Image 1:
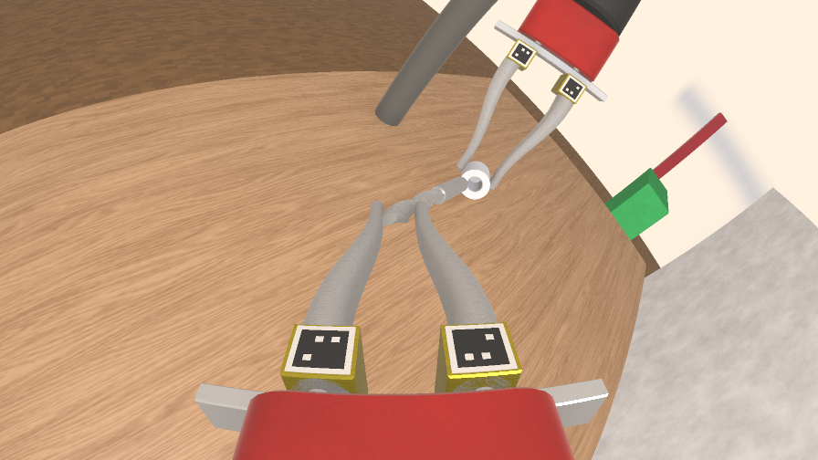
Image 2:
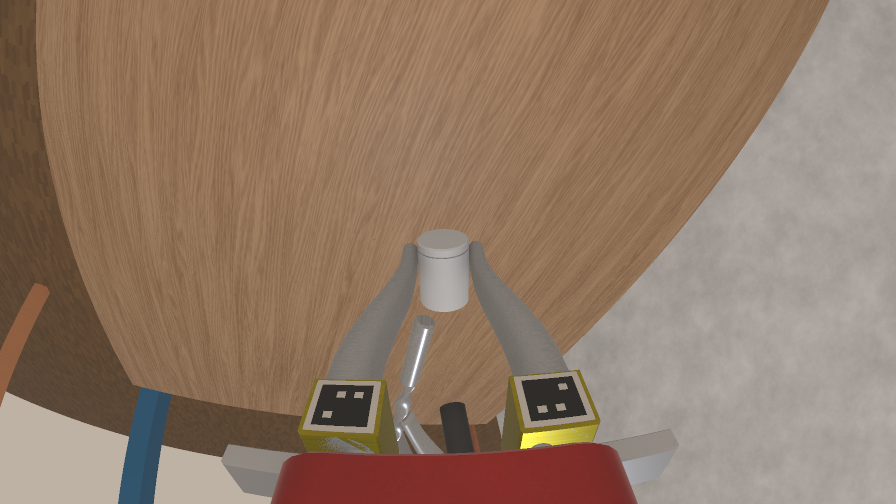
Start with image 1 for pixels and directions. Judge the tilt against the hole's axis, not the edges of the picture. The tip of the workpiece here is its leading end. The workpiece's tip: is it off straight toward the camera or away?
Away, by 4°.
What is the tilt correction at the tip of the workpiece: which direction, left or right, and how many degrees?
Left, 15°
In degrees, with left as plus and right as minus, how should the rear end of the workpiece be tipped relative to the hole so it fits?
-15°
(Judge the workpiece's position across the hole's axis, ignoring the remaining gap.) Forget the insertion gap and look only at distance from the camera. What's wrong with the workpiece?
Too close to the camera.
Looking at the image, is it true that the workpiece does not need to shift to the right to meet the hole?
No
